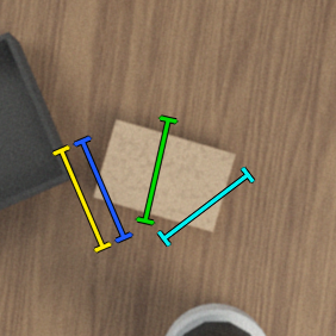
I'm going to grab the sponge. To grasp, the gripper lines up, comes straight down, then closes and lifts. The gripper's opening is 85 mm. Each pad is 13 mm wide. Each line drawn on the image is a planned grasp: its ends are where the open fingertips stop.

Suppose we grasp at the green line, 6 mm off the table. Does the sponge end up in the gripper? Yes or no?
Yes
